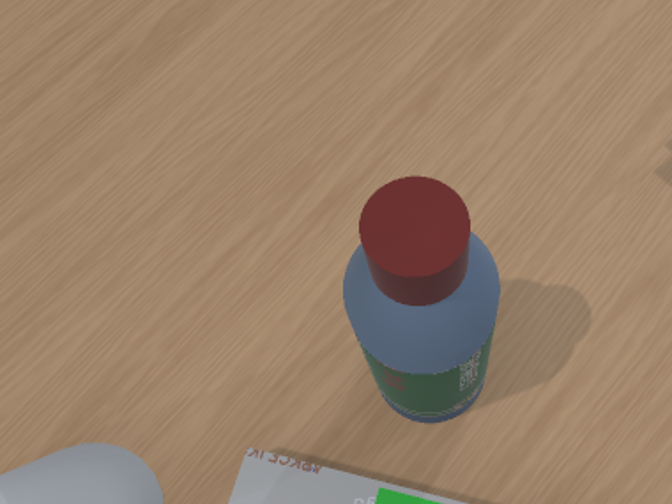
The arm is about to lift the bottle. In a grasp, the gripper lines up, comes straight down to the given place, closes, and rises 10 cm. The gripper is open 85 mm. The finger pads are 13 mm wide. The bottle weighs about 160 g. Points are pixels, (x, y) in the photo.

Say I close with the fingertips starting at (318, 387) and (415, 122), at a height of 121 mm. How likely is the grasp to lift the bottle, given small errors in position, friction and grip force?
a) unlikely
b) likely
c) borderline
a
